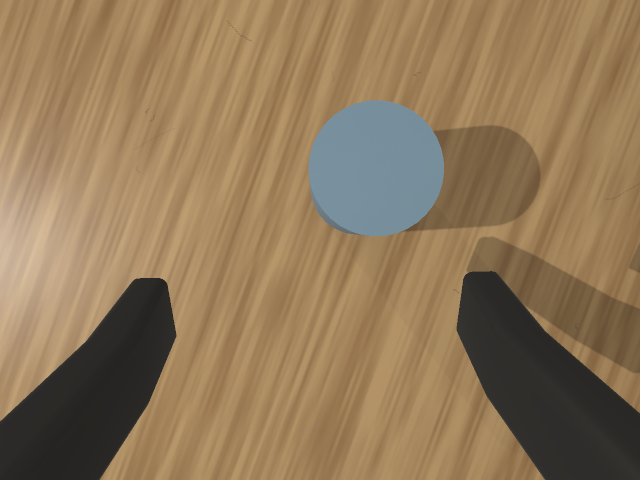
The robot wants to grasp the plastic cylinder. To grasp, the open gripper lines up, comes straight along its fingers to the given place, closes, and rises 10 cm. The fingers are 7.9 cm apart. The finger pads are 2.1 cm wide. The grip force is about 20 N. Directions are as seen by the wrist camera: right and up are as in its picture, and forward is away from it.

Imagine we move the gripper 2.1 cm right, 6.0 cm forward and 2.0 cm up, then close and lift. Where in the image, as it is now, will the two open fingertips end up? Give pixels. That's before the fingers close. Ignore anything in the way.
(270, 238) and (468, 234)

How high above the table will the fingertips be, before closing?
9.7 cm

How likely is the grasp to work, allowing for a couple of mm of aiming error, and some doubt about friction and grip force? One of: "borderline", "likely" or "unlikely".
unlikely
